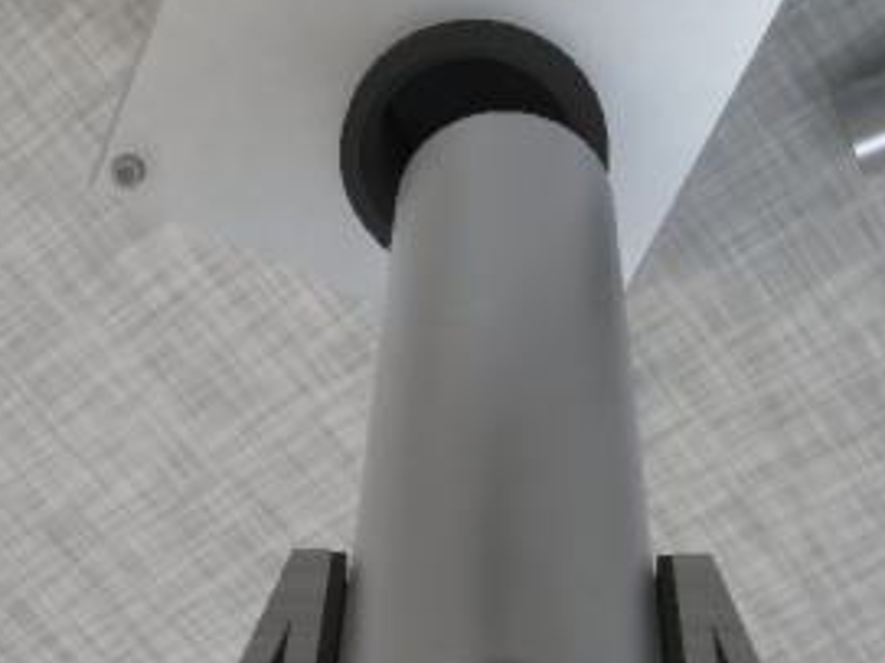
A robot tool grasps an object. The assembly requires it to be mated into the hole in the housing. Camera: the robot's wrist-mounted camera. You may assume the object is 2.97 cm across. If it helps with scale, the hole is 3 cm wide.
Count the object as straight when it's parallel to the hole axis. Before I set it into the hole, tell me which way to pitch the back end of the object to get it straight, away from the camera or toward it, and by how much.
Toward the camera by 6.1°

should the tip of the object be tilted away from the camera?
yes

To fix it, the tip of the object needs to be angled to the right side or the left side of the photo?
It needs to be angled to the right side.

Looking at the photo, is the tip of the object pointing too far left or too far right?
It's pointing too far left.
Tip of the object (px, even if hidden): (505, 204)
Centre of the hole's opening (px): (473, 158)
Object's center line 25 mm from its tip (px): (504, 295)
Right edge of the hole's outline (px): (574, 168)
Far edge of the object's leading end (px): (496, 284)
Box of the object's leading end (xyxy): [412, 119, 598, 284]
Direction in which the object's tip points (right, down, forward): [0.02, -0.61, 0.79]
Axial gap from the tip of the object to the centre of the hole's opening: 19 mm
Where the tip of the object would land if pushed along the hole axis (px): (508, 159)
